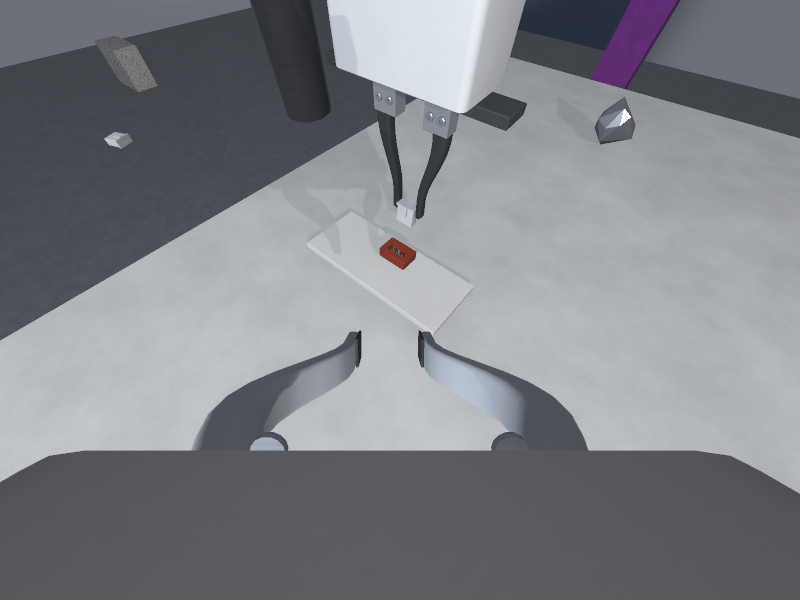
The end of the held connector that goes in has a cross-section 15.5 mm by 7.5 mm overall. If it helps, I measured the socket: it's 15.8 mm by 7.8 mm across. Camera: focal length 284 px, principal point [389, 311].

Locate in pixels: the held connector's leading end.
[405, 221]
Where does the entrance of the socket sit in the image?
[397, 249]
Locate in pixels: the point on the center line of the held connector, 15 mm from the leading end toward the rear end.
[407, 206]
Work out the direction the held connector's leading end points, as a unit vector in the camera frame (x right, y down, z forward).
[-0.07, 0.58, 0.81]
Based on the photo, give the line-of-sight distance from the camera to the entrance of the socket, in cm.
22.9 cm
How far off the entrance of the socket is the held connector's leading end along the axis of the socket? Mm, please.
0 mm
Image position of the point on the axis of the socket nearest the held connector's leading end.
[397, 249]
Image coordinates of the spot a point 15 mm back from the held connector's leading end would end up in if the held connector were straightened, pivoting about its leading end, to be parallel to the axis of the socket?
[407, 206]
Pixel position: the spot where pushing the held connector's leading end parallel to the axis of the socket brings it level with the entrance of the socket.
[405, 222]
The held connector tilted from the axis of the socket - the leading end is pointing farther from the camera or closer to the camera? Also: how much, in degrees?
Closer, 4°
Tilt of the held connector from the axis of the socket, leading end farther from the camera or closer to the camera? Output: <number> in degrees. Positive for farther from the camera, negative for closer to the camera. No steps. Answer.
-4
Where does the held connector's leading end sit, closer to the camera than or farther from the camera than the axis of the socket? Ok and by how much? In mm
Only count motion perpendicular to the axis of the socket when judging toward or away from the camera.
Farther, 33 mm
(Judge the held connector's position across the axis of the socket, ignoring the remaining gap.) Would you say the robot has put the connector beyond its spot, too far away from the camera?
Yes
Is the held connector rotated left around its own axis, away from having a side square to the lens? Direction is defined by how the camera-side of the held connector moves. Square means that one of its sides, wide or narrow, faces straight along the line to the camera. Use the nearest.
Yes
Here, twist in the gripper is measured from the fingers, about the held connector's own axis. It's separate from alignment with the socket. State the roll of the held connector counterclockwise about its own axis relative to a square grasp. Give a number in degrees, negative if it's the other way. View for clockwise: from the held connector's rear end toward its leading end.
0
